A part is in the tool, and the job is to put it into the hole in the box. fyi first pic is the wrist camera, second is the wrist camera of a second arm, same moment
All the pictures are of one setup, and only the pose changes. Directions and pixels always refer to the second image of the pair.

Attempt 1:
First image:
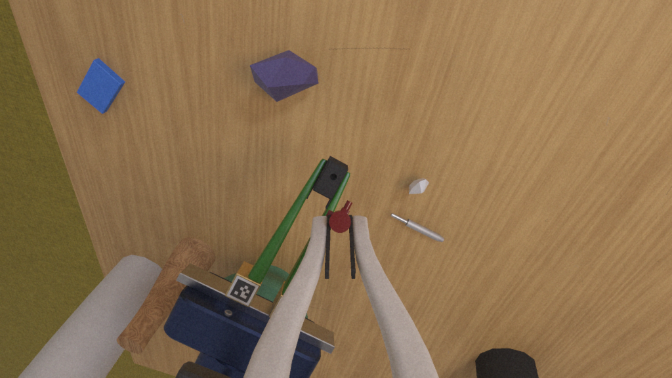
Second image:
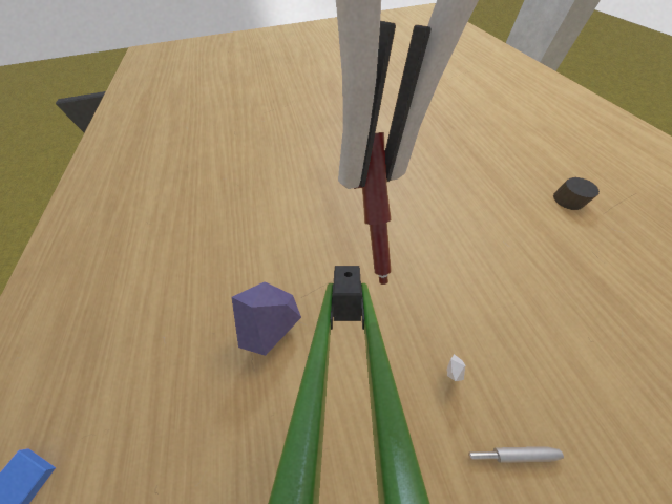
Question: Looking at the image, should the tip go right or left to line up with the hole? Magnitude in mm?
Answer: left, 15.5 mm

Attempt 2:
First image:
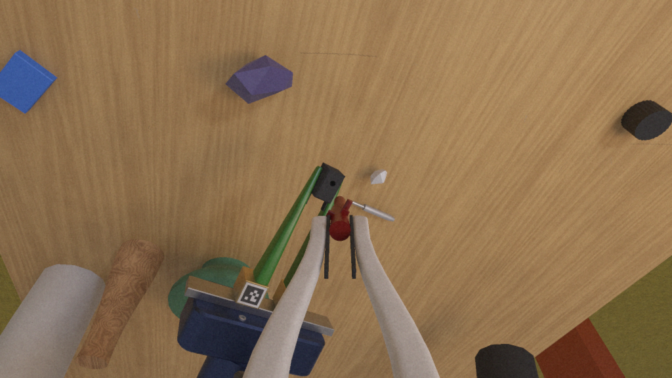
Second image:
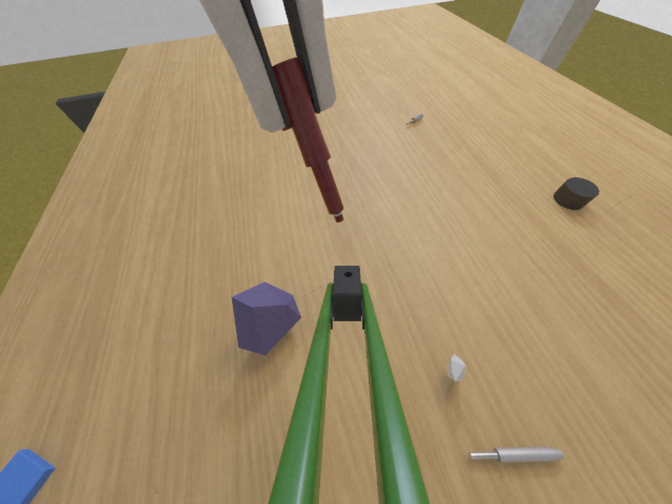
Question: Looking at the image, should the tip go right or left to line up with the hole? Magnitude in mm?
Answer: right, 3.4 mm

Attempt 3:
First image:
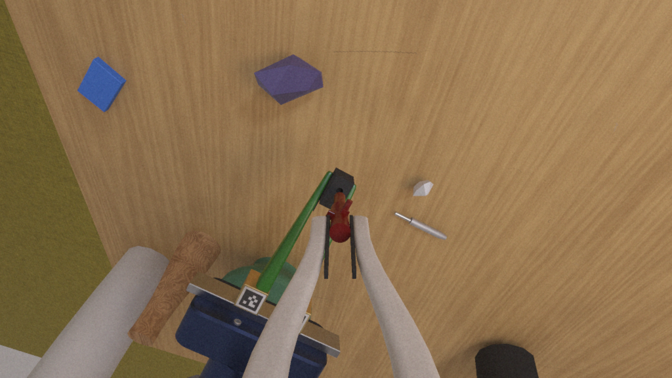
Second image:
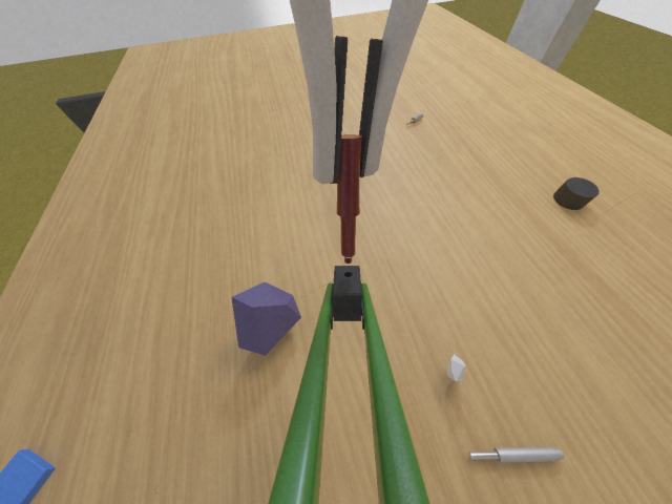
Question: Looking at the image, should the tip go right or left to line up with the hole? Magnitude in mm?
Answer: 0.0 mm

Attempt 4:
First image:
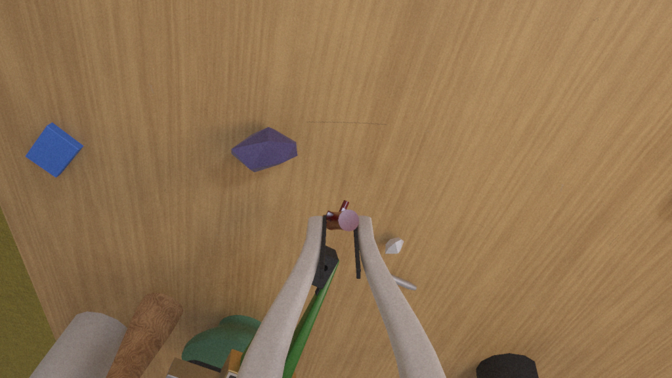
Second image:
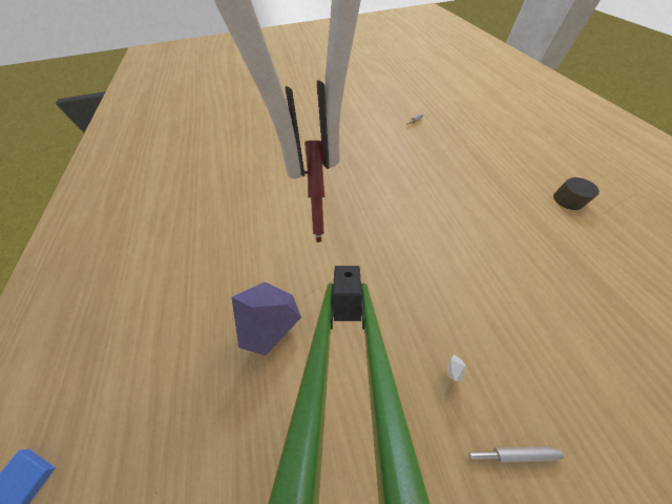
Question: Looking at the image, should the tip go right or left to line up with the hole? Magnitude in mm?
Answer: right, 14.6 mm
